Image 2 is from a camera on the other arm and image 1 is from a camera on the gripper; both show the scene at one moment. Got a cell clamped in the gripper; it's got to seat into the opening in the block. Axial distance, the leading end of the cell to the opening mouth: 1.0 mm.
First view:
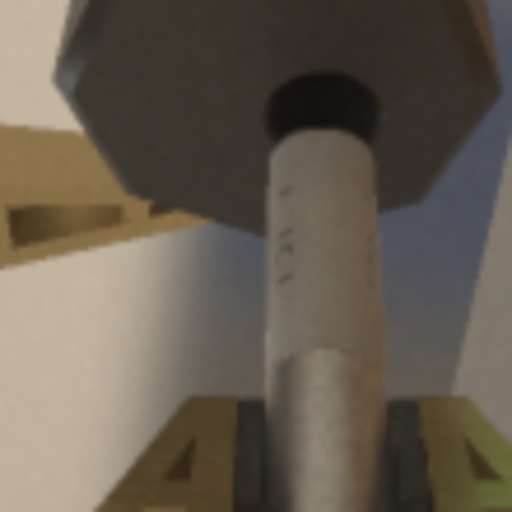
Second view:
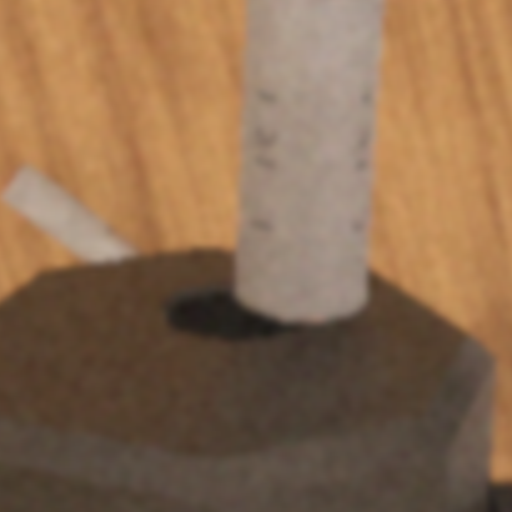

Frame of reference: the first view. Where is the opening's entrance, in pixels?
(324, 117)
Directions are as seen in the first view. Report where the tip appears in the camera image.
(321, 162)
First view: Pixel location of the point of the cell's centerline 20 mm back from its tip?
(325, 328)
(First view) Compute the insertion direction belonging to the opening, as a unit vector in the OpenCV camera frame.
[0.02, -0.61, 0.79]
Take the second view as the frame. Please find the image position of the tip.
(299, 298)
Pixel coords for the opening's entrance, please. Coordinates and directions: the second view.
(233, 310)
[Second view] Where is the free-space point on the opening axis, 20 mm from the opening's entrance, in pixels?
(233, 68)
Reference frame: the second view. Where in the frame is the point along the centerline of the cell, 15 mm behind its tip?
(308, 117)
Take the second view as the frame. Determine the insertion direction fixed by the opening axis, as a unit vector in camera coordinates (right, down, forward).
[0.01, 0.98, 0.21]
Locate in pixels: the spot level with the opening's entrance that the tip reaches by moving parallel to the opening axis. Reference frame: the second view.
(299, 310)
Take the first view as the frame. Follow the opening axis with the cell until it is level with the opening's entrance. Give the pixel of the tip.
(321, 155)
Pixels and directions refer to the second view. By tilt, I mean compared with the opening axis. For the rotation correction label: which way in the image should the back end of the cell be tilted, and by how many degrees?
Left, 2°
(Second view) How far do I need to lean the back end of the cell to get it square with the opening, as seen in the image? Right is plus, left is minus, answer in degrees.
-2°
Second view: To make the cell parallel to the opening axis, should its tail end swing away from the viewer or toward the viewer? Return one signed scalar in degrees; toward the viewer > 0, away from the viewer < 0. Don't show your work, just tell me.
+1
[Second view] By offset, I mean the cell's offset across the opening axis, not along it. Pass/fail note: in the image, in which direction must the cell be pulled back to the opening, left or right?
Left
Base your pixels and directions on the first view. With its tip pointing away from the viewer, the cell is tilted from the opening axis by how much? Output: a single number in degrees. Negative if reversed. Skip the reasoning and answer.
-2
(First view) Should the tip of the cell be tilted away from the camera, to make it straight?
Yes
